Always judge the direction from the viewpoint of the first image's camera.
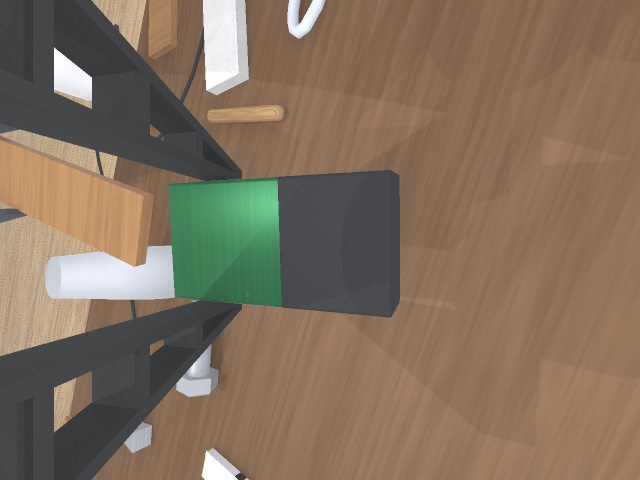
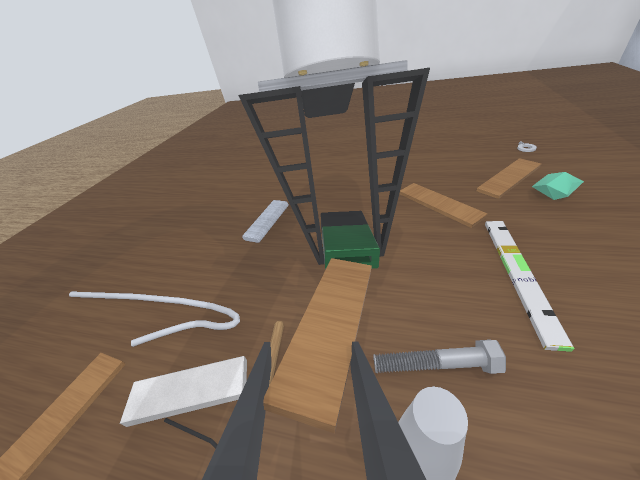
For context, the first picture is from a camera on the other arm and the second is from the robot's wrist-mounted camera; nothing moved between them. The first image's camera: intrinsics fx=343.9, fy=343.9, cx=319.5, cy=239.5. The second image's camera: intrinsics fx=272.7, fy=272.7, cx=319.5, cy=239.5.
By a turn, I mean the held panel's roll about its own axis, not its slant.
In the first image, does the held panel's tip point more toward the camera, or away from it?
Toward
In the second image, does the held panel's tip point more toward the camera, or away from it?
Away
